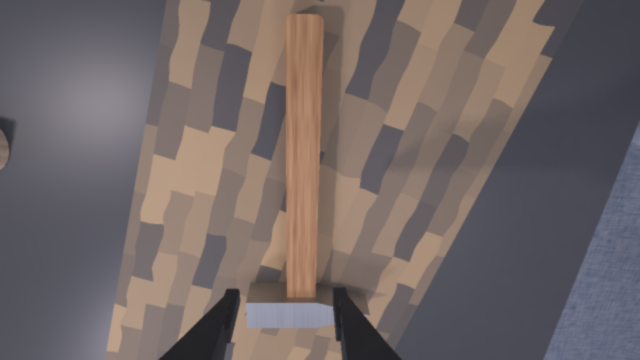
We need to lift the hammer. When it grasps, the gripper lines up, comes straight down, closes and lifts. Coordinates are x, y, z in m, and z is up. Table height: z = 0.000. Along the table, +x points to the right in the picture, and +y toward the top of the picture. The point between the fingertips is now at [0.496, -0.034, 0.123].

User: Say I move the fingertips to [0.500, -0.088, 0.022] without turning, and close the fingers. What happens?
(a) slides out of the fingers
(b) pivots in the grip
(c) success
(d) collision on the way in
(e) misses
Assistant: e
